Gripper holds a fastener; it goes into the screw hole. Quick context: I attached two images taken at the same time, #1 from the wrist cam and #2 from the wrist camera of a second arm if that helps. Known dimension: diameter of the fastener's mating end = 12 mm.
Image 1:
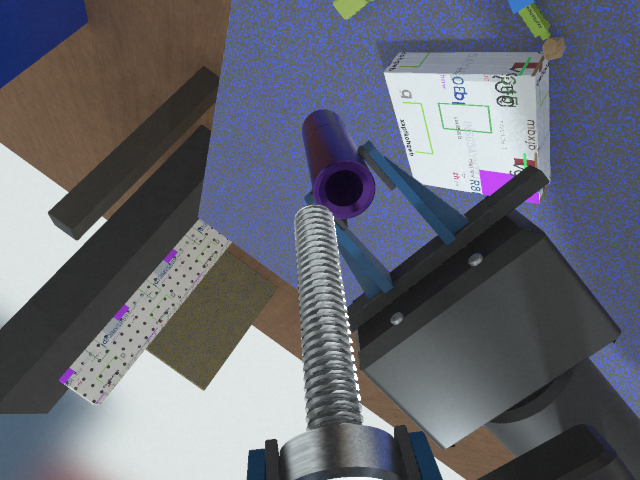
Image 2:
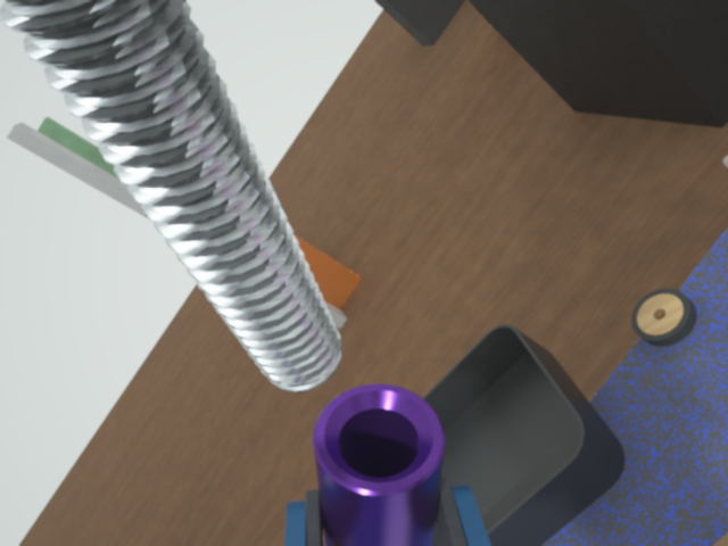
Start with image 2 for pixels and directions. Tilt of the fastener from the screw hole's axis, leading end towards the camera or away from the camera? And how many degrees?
away, 14 deg
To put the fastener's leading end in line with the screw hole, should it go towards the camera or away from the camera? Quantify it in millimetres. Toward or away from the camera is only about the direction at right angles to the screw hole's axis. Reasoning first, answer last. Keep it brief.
Image 2: leading end at (303, 355), screw hole at (378, 432)
Image 1: leading end at (313, 218), screw hole at (344, 190)
Let g be the gap along the axis, d the offset away from image 2's camera, and s the offset to the right in image 2
s ≈ -10.4 mm
In image 2 it looks 10.5 mm out along the axis: 0.59 g + 0.81 d + 0.08 s = 10.5
In image 1 it looks 4.4 mm out along the axis: 0.37 g - 0.87 d - 0.33 s = 4.4
Solving: g = 13.1 mm, d = 4.5 mm
Final answer: towards, 4.5 mm
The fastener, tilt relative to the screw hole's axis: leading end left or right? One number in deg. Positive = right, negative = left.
12
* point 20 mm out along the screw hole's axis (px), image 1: (353, 215)
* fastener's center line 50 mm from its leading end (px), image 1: (329, 366)
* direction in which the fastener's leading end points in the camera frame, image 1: [-0.08, -0.69, 0.72]
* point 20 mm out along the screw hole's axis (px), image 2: (379, 338)
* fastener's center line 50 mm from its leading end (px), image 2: (107, 23)
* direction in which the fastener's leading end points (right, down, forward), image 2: [0.20, 0.59, 0.78]
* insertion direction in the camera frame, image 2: [0.01, 0.79, 0.62]
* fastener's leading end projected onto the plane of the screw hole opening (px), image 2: (310, 413)
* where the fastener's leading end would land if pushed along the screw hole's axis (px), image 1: (310, 201)
